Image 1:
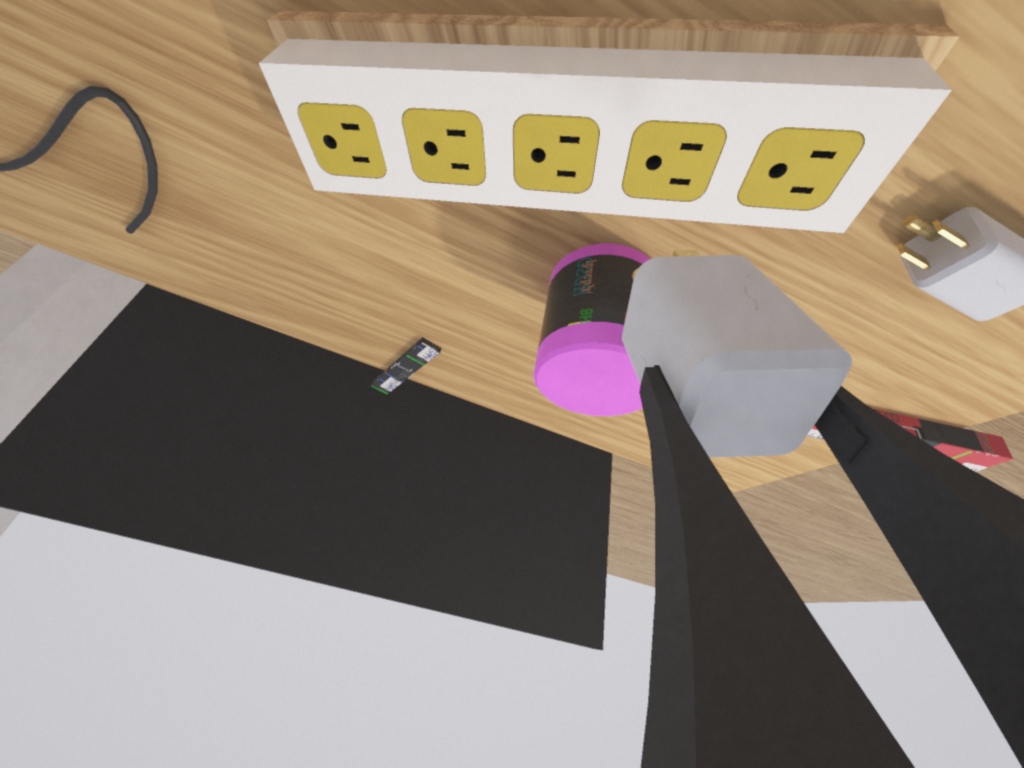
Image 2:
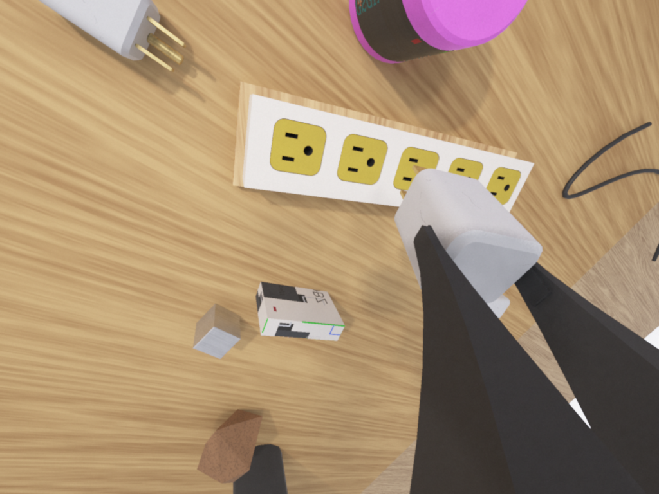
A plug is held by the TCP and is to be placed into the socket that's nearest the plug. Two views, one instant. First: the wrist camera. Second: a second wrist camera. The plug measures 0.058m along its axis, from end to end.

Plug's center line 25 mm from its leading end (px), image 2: (441, 213)
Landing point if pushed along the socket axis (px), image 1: (657, 166)
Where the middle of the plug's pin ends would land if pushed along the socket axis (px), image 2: (368, 159)
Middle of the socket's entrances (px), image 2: (362, 160)
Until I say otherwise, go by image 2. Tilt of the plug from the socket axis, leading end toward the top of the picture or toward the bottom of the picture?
Up
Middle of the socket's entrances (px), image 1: (670, 163)
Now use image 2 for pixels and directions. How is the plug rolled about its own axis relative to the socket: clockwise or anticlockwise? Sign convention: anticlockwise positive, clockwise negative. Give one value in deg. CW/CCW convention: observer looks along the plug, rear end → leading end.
0
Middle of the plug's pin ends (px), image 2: (422, 182)
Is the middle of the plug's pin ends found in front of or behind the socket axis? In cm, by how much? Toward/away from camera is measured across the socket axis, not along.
0.38 cm behind
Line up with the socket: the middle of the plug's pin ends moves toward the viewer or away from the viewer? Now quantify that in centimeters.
0.38 cm toward
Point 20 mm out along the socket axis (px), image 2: (377, 167)
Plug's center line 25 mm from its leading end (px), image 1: (692, 320)
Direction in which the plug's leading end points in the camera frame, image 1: [-0.03, -0.65, 0.76]
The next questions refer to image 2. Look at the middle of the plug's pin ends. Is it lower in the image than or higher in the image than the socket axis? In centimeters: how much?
0.20 cm higher
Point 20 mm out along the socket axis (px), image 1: (672, 196)
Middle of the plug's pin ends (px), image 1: (660, 273)
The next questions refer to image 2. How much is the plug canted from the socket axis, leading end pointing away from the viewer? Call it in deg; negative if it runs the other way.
9
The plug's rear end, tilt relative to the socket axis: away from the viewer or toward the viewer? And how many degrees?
9° toward
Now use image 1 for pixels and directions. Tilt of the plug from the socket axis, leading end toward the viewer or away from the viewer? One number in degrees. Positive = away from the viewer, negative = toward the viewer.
12
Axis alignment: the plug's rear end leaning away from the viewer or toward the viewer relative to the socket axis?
Toward
